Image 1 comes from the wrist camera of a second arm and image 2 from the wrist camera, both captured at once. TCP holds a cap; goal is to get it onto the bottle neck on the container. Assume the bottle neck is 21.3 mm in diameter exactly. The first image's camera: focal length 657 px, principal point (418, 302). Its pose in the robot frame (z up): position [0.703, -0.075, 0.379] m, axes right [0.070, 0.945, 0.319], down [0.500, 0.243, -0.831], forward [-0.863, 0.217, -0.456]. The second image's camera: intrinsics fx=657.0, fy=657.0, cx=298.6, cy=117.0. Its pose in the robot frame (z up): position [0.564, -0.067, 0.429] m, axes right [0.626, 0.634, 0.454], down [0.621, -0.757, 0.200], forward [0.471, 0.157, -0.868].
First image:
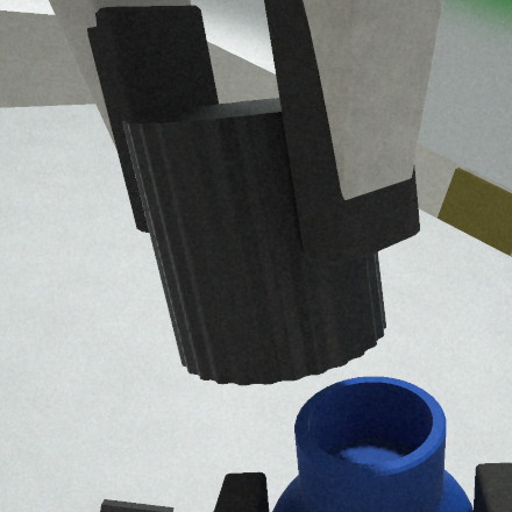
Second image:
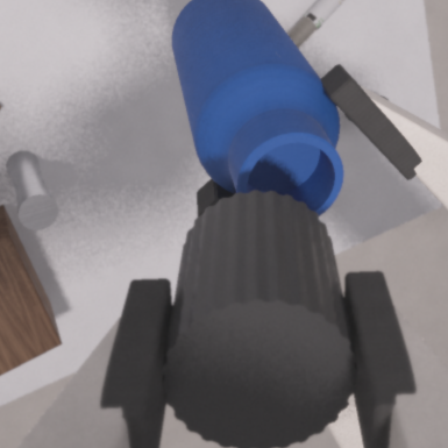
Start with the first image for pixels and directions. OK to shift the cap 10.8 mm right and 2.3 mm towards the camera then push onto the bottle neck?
No. Tilt the cap's rear end 5° right and 9° towards the camera, pivoting on its leading end. Then make that move, and push it straight on.
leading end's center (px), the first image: (285, 336)
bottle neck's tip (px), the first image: (371, 419)
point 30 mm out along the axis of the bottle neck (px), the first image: (367, 221)
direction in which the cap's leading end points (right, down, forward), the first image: [0.09, 0.93, 0.36]
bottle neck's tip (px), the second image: (291, 183)
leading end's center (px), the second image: (258, 256)
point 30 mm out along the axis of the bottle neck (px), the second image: (337, 282)
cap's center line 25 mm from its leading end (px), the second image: (260, 358)
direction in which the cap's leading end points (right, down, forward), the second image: [-0.07, -0.38, 0.92]
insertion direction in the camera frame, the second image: [-0.24, -0.42, 0.88]
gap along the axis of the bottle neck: 13.2 mm
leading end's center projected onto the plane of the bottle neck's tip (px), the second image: (245, 215)
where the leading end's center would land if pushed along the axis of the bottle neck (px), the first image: (293, 415)
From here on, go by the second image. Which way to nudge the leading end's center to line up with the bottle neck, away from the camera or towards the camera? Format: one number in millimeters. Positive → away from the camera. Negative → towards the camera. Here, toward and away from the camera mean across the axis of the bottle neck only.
-3.0
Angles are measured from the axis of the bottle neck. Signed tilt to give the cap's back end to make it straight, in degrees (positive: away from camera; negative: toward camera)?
+6°
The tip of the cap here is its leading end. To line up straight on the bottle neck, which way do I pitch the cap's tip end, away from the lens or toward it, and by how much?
Toward the lens, 6°
